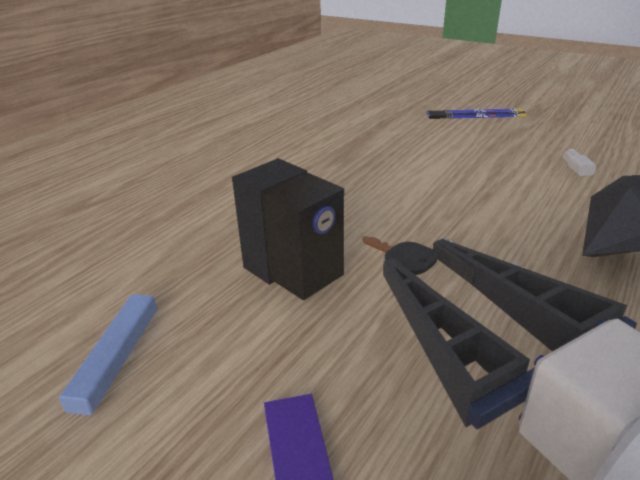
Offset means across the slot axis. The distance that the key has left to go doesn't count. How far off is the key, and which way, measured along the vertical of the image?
1 mm toward the top
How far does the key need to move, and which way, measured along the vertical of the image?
1 mm toward the bottom
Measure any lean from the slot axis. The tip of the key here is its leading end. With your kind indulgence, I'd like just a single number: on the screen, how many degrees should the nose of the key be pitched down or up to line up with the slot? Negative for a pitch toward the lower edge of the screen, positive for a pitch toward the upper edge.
+3°
